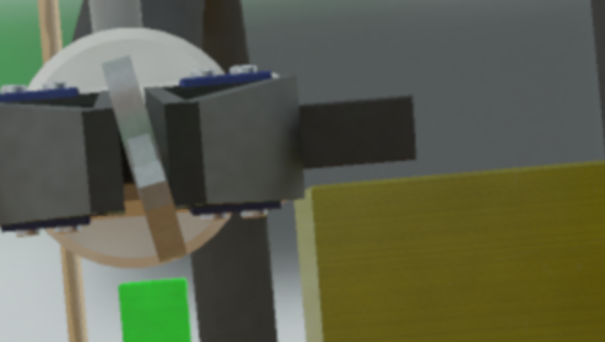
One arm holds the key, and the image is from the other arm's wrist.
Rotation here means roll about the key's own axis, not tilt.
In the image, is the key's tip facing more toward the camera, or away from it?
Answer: Toward

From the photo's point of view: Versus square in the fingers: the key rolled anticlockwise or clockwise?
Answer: Anticlockwise
